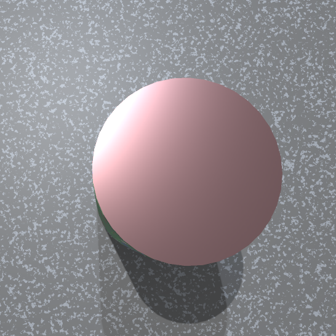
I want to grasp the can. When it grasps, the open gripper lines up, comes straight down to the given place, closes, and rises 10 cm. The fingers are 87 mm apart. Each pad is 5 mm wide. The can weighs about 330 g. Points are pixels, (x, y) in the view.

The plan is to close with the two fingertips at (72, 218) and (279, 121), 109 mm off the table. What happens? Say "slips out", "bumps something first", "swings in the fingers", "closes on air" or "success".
success
